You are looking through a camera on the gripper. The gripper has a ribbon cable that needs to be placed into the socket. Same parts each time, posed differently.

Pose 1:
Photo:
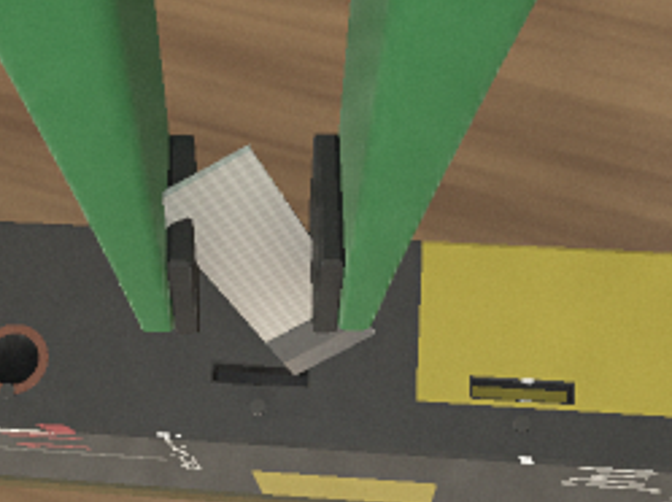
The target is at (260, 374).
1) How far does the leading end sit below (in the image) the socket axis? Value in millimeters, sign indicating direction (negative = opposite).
-0.9
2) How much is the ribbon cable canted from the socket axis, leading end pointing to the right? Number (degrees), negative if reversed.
+14.9
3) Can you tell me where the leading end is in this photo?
(332, 350)
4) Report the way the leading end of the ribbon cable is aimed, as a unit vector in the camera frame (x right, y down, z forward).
[0.35, 0.43, 0.83]

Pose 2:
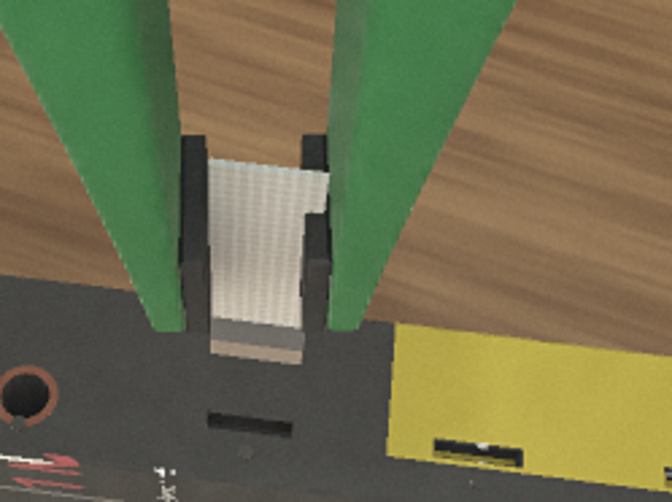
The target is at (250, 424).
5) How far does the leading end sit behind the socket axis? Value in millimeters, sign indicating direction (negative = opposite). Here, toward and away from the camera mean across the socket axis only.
-2.1
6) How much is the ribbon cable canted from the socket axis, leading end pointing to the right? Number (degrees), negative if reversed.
+0.3
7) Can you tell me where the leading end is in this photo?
(256, 354)
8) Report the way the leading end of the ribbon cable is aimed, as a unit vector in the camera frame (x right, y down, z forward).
[-0.01, 0.45, 0.89]

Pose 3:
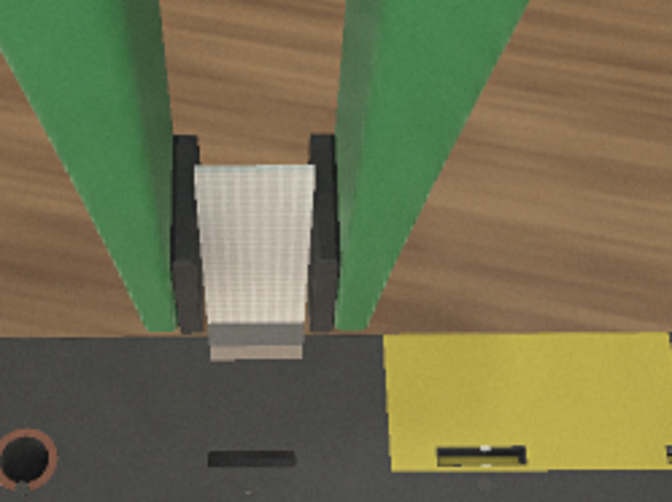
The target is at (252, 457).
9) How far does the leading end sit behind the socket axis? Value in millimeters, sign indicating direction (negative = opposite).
+3.1
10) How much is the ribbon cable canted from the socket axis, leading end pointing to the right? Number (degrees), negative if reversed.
0.0
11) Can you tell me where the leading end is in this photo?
(256, 354)
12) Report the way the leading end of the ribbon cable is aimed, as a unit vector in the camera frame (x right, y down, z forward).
[0.02, 0.45, 0.89]

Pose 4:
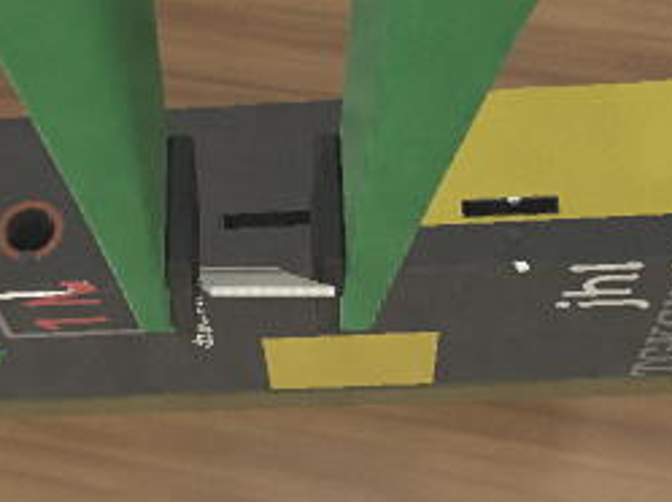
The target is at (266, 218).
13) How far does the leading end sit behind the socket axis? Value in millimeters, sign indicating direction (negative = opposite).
-11.7
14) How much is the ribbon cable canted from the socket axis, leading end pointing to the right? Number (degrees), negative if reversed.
-5.5
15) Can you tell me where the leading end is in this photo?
(232, 273)
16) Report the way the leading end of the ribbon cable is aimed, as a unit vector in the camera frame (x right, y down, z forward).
[-0.09, -0.03, 1.00]
